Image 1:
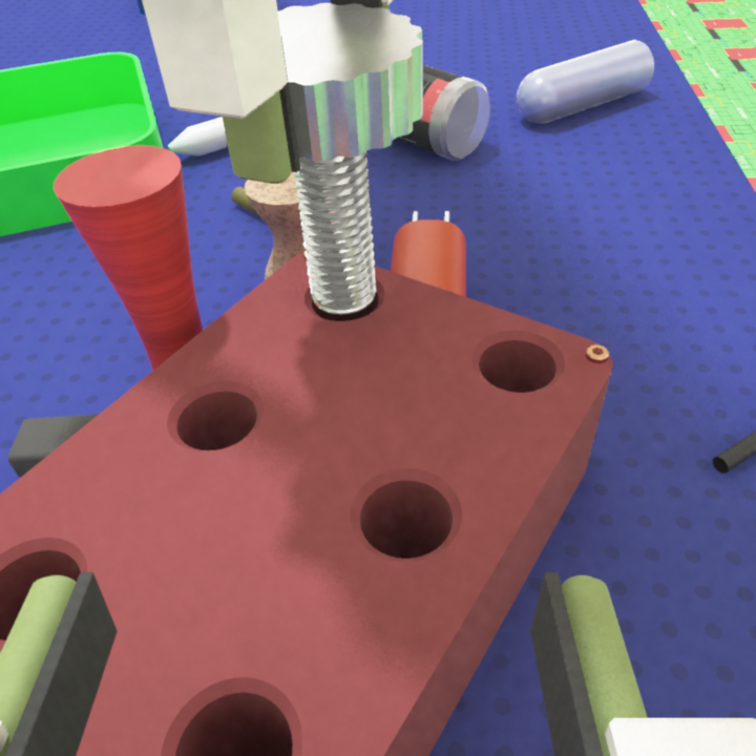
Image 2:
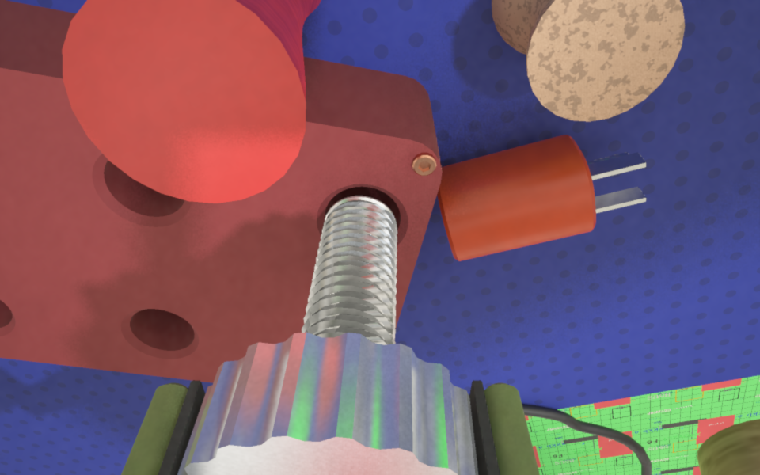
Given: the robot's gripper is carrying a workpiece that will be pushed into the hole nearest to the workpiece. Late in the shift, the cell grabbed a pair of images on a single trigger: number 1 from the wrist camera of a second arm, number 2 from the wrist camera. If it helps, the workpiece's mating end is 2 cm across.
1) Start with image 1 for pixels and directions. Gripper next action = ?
It's lined up and straight, so guide it straight in.

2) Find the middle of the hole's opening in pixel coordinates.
(344, 295)

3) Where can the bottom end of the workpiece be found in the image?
(343, 294)

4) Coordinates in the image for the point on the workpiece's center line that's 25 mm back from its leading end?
(336, 225)

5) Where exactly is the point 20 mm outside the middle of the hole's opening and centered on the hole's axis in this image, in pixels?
(338, 239)

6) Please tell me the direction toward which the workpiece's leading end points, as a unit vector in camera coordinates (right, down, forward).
[0.04, 0.69, 0.72]

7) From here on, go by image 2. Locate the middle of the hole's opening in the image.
(362, 223)

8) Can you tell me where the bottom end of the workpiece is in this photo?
(360, 224)

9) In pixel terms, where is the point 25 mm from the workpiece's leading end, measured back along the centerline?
(353, 290)

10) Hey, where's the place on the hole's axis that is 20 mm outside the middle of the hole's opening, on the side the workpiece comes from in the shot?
(359, 272)

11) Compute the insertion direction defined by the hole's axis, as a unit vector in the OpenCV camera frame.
[0.01, -0.62, 0.79]

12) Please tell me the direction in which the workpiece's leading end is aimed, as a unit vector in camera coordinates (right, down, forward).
[0.04, -0.63, 0.77]

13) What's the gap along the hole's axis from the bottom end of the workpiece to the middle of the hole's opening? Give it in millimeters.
0 mm

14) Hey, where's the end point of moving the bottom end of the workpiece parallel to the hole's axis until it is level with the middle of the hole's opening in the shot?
(360, 223)

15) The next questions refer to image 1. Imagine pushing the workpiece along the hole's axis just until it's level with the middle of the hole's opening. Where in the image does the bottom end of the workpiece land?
(344, 296)
